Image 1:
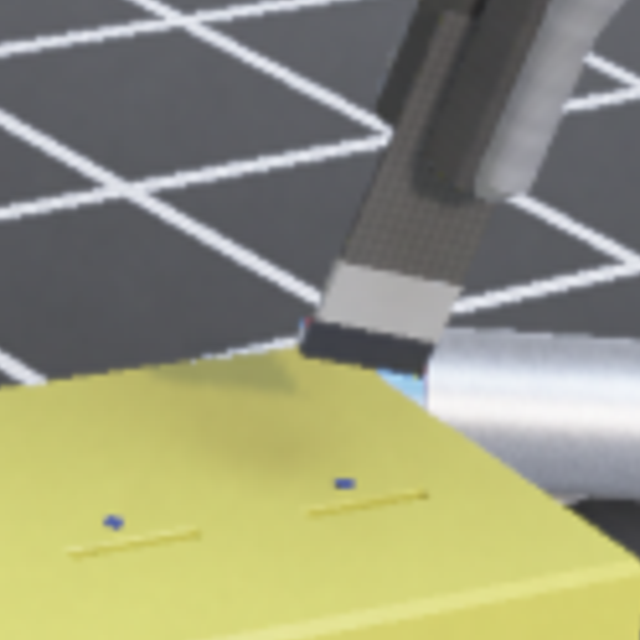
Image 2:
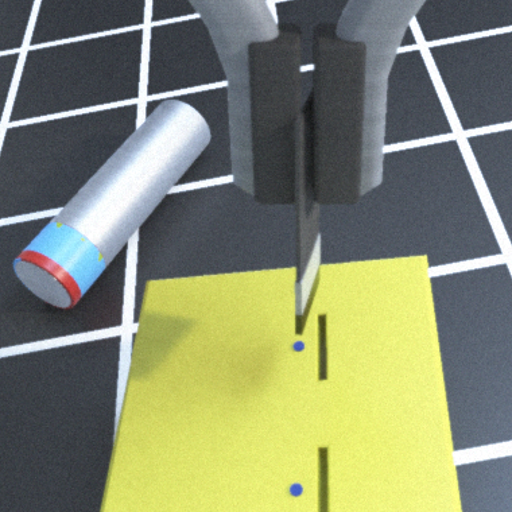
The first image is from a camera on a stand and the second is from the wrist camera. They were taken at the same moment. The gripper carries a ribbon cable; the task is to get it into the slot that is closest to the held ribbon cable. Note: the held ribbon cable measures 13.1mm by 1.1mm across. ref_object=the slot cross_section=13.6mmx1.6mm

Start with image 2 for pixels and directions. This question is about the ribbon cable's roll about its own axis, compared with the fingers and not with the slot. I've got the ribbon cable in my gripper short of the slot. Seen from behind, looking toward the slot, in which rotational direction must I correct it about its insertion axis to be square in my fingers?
Counter-clockwise

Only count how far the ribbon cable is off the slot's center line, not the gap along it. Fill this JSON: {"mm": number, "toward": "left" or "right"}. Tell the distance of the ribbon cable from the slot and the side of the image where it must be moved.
{"mm": 1, "toward": "right"}

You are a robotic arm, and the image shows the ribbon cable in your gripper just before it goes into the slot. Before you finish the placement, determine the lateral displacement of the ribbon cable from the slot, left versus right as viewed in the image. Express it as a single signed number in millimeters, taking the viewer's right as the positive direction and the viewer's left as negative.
-1 mm

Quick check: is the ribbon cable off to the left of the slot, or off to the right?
It's off to the left.

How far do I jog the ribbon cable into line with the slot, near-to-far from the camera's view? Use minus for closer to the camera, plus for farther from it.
+3 mm

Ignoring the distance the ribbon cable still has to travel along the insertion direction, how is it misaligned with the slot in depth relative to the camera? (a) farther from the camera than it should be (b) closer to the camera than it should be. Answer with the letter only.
b

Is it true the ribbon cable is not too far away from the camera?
Yes

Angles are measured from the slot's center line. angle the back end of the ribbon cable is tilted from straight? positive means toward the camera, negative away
-10°

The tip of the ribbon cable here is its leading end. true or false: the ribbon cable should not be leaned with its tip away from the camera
false

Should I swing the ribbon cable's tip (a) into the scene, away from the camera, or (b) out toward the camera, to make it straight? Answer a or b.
a

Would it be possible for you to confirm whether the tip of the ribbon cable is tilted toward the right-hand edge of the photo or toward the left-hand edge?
It is tilted toward the left-hand edge.

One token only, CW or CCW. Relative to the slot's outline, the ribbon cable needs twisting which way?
CCW

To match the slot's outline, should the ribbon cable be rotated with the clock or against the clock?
against

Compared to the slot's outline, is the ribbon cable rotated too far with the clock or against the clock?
with
